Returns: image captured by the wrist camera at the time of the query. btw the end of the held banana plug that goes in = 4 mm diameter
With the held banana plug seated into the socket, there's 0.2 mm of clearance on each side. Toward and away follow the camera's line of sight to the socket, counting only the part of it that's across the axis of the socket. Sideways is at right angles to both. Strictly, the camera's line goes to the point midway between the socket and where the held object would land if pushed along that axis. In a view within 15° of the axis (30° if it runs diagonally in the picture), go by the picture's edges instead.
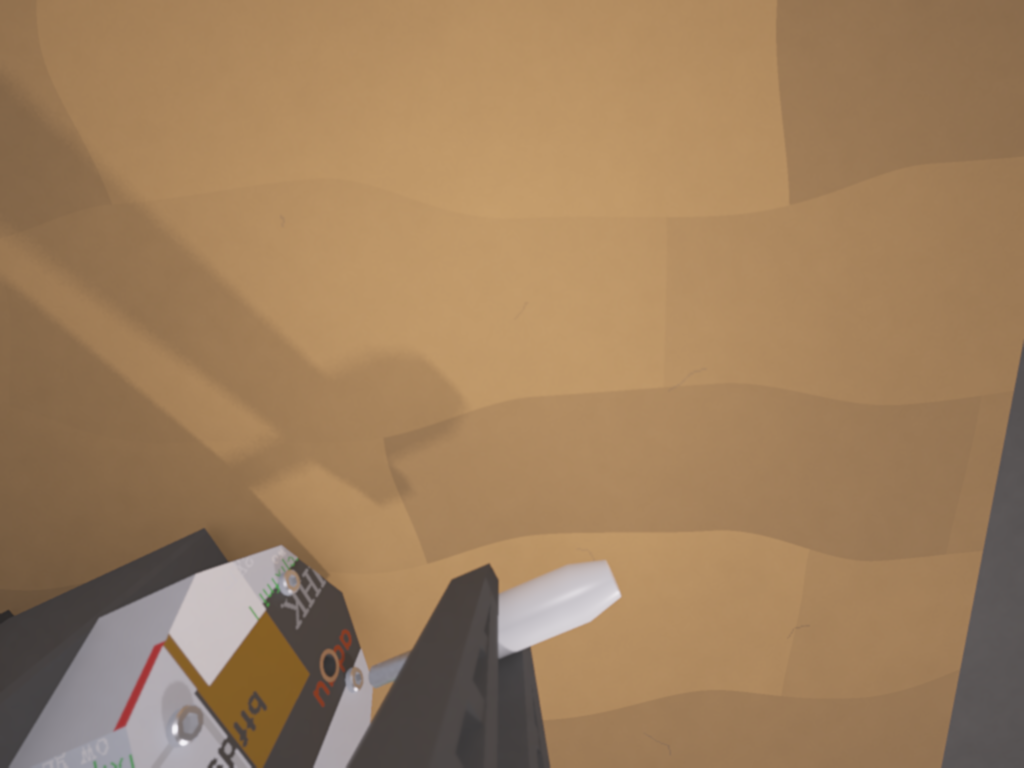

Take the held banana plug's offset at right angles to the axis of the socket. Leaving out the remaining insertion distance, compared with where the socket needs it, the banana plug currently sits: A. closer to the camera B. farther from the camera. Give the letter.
A
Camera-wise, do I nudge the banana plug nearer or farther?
farther
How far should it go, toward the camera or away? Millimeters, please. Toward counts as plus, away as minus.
-2 mm
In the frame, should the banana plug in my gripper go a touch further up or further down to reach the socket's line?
up
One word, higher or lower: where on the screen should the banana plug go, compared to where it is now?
higher
